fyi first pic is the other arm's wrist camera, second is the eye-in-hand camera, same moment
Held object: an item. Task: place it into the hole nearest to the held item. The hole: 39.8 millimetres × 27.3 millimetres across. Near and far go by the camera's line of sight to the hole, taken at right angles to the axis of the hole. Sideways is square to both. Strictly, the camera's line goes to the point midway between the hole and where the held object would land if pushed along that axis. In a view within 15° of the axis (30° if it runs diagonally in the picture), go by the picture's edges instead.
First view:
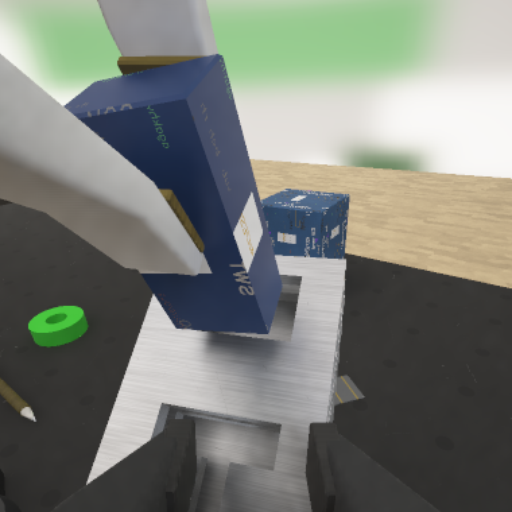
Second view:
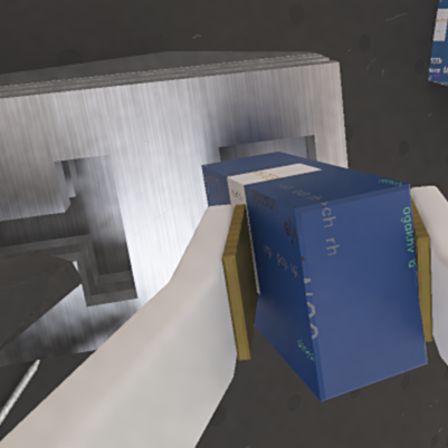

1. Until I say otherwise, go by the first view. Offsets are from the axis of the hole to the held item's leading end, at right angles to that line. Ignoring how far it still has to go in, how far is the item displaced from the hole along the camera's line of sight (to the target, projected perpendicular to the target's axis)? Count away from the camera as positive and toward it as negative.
-5.7 mm

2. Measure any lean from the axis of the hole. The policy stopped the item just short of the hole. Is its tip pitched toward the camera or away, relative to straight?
Its tip is pitched toward the camera.

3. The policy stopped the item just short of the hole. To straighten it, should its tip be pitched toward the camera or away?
Its tip should be pitched away from the camera.

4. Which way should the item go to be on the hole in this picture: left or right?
right

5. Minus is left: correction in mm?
5.9 mm
